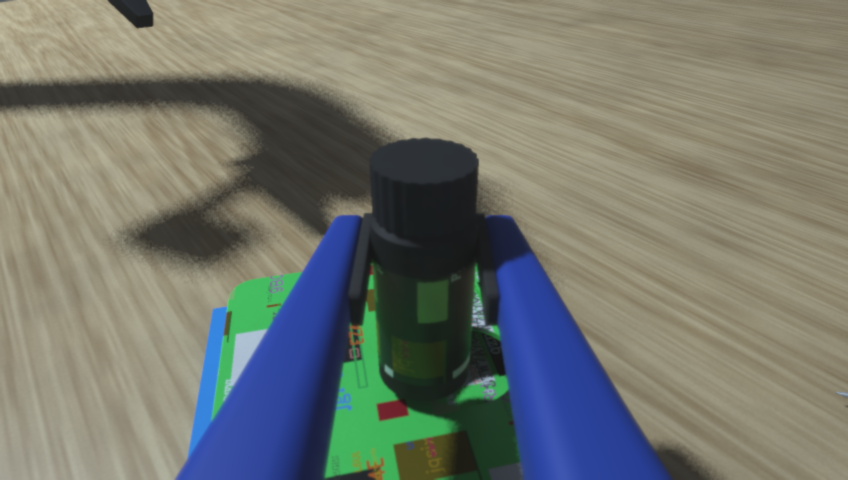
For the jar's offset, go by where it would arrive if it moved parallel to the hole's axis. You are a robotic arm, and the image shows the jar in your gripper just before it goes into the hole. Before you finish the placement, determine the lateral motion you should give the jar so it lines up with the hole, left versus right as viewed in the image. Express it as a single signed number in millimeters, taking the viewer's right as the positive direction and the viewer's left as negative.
+10 mm
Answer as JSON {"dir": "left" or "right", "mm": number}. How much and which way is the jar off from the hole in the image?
{"dir": "left", "mm": 10}
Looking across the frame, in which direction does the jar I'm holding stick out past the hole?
To the left.
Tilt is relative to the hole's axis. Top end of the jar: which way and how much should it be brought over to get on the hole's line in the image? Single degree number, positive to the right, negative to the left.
-2°
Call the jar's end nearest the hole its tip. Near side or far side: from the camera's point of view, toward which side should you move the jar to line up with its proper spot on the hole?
Far side
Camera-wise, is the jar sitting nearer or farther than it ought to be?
nearer
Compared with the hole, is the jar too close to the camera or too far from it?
Too close
